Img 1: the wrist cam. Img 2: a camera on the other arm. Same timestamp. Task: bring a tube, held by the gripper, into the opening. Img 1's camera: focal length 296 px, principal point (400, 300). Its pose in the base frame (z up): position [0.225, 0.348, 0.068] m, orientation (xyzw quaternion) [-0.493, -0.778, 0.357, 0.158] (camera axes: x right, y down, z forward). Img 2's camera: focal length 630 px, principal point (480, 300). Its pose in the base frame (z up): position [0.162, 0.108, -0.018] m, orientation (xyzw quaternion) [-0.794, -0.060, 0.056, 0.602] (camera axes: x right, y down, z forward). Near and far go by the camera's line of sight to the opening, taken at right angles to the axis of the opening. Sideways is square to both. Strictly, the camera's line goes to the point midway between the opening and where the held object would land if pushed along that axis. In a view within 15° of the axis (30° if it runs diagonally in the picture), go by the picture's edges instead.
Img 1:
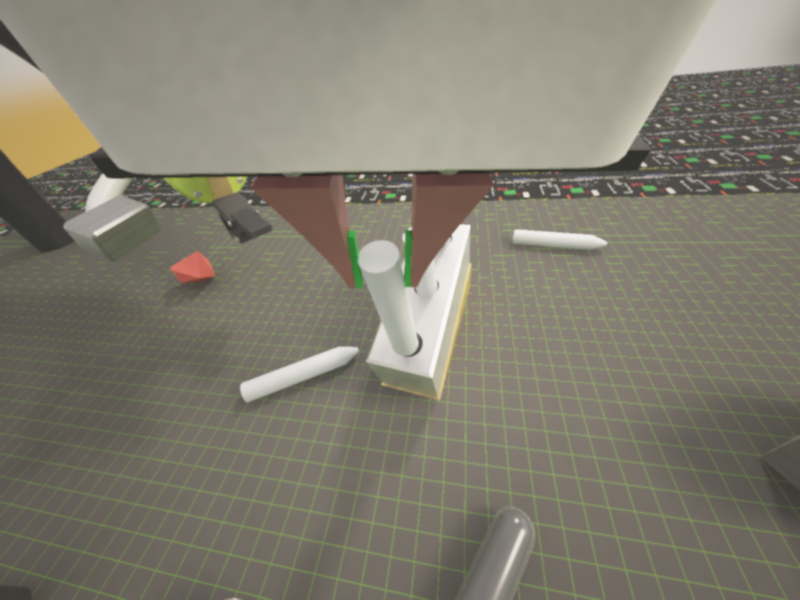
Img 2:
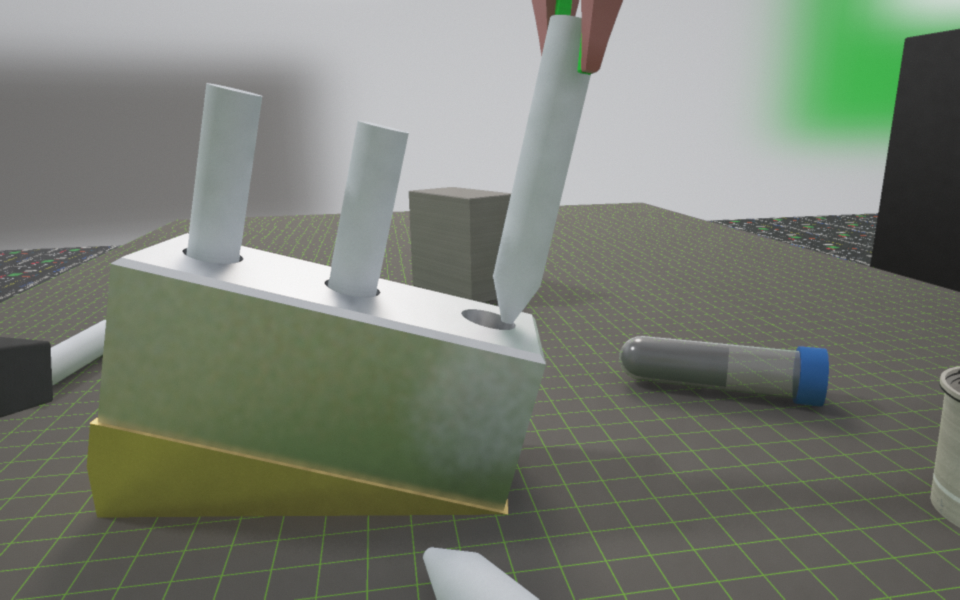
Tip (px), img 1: (407, 352)
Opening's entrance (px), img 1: (408, 343)
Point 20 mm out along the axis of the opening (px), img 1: (403, 329)
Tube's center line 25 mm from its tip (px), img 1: (402, 334)
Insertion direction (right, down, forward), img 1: [0.18, 0.52, 0.84]
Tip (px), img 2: (507, 321)
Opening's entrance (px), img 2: (488, 319)
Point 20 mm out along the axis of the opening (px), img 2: (504, 256)
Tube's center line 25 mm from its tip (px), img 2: (525, 242)
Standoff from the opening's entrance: 0.2 mm
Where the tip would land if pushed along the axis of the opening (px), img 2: (507, 322)
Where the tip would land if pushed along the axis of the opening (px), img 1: (407, 352)

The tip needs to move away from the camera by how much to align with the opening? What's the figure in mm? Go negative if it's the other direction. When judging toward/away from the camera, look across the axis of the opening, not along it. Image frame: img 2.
-1.5

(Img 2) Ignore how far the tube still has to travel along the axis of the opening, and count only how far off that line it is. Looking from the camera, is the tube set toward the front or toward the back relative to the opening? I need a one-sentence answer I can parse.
It is set toward the back.

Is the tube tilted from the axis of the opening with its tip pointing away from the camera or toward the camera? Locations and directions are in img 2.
Toward

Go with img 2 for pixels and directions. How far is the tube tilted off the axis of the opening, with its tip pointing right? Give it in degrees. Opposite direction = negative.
+2

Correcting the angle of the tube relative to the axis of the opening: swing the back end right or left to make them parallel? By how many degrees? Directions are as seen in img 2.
2 degrees right

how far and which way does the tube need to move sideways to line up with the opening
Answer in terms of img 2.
5.7 mm left

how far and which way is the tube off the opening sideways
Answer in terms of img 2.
5.7 mm right

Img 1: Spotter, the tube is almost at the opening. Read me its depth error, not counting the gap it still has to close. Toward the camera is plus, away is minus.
+5.2 mm

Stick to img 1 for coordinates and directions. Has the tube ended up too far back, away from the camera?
No
